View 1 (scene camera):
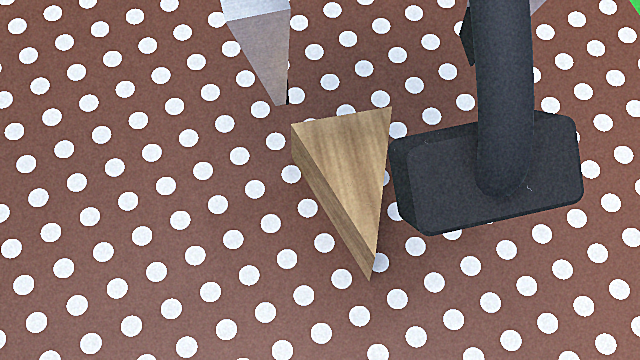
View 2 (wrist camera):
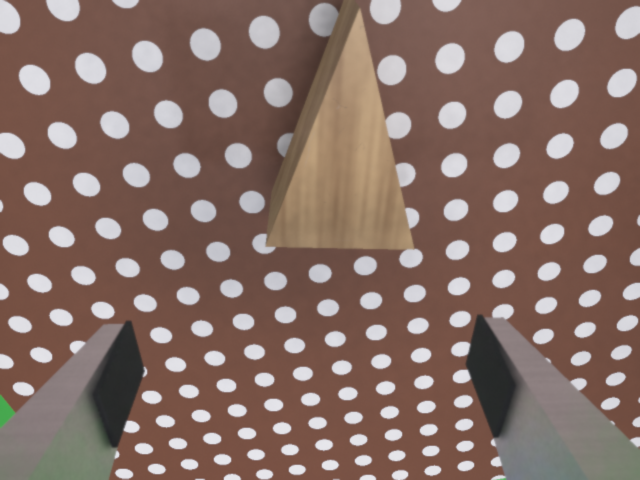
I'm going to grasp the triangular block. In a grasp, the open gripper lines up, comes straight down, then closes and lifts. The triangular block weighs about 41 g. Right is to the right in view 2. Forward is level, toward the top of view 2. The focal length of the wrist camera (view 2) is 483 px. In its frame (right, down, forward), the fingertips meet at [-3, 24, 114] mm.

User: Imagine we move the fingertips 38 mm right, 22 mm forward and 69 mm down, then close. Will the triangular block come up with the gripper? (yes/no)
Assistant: no

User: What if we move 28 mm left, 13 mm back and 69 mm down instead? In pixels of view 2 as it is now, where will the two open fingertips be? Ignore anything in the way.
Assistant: [121, 238] and [333, 235]

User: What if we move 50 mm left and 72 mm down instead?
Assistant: [55, 203] and [275, 201]

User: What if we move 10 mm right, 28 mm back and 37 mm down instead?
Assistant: [218, 326] and [453, 322]

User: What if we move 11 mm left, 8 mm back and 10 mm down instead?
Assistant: [115, 339] and [414, 333]

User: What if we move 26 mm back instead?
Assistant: [159, 419] and [454, 412]

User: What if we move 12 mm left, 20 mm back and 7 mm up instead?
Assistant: [97, 430] and [417, 422]
